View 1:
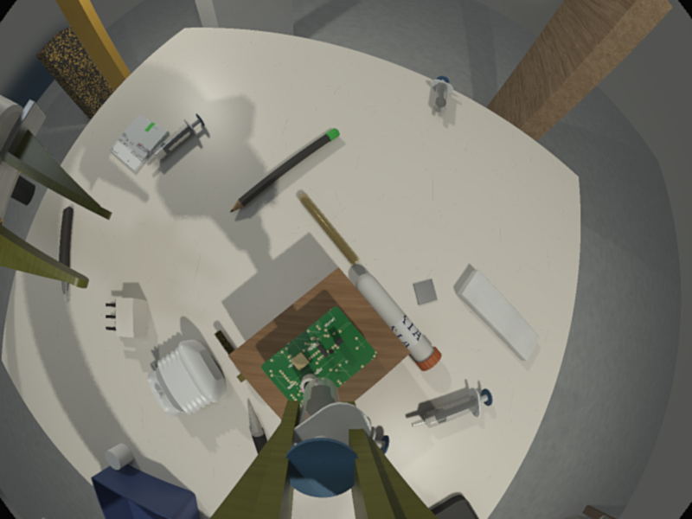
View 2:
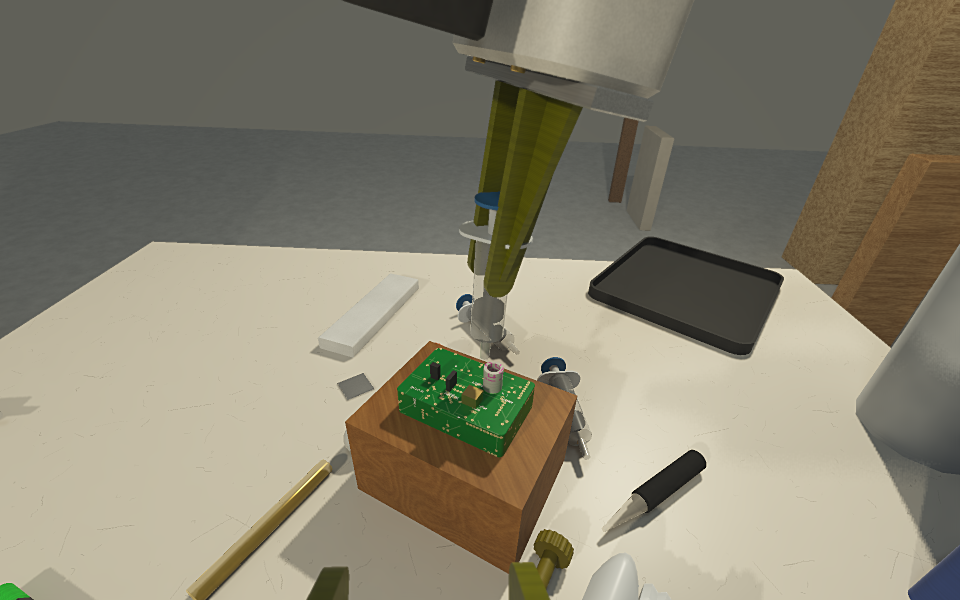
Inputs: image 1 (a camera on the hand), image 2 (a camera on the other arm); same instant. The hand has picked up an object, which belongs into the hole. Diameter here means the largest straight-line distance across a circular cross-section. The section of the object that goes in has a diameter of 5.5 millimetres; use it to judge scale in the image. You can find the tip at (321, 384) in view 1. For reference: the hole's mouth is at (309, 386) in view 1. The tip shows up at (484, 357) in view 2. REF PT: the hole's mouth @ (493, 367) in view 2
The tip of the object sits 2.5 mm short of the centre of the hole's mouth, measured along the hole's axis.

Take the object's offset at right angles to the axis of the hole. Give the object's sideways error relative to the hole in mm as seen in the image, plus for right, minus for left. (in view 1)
+6.5 mm

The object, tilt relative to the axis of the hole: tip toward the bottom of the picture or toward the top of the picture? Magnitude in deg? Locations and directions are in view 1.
2° up

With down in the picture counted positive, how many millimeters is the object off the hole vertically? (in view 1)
-2.3 mm

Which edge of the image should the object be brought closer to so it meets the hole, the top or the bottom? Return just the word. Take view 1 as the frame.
bottom

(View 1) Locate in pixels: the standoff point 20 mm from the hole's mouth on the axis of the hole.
(307, 397)

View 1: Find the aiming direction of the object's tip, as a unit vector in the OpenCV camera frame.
[-0.10, 0.18, 0.98]

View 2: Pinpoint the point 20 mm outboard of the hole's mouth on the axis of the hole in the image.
(495, 335)

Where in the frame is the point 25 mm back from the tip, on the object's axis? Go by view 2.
(488, 316)

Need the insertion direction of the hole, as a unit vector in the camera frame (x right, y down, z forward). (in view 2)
[-0.03, 0.84, 0.54]

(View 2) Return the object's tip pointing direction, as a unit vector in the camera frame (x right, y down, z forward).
[-0.06, 0.85, 0.53]

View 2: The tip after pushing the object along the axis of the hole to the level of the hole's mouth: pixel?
(484, 360)

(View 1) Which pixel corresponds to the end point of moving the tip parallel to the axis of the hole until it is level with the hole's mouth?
(321, 383)

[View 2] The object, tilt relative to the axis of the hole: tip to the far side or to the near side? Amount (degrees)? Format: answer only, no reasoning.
1° to the near side
